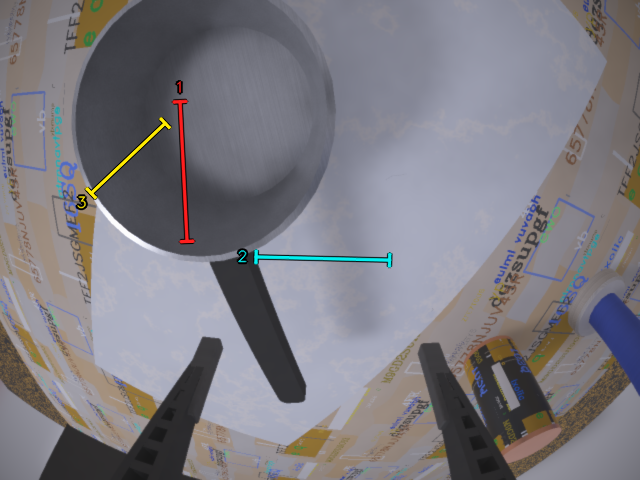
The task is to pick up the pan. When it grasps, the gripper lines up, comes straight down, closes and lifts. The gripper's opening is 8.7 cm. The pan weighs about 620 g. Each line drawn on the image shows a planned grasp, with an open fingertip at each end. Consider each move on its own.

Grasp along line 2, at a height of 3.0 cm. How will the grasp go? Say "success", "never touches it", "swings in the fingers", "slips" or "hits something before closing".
hits something before closing

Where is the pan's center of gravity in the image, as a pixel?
(212, 132)

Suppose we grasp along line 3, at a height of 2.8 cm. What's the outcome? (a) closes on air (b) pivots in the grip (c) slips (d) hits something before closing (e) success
b
